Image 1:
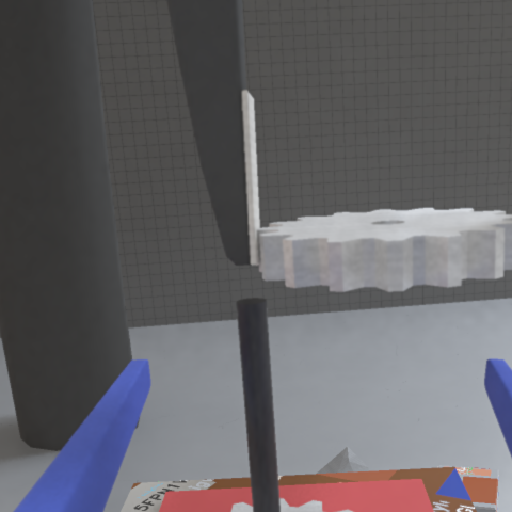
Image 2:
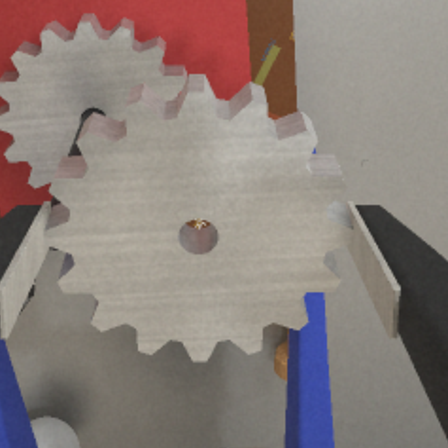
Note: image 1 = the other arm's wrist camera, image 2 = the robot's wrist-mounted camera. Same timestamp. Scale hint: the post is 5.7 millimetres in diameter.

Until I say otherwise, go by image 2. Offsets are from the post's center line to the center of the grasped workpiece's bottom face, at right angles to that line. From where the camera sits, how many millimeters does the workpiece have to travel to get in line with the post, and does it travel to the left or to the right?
24.2 mm, to the left
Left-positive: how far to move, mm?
24.2 mm
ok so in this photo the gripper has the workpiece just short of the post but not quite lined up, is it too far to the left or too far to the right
too far to the right
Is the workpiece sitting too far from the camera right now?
No
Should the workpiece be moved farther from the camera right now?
Yes
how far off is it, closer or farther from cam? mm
closer, 12.4 mm
